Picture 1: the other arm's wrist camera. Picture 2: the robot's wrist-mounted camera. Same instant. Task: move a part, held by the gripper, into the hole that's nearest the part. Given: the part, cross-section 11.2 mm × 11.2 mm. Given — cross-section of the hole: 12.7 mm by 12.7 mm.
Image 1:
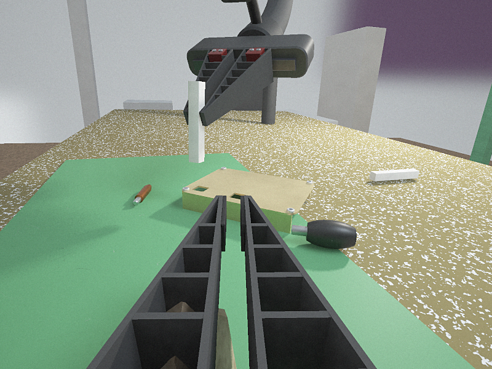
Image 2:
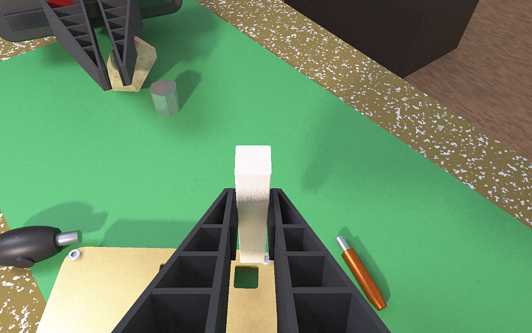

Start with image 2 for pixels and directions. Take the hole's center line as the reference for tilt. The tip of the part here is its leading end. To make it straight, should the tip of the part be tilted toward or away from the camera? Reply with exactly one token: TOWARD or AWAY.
TOWARD
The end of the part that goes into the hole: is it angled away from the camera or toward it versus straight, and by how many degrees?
Away from the camera, 4°
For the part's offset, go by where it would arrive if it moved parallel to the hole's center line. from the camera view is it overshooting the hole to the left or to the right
to the right
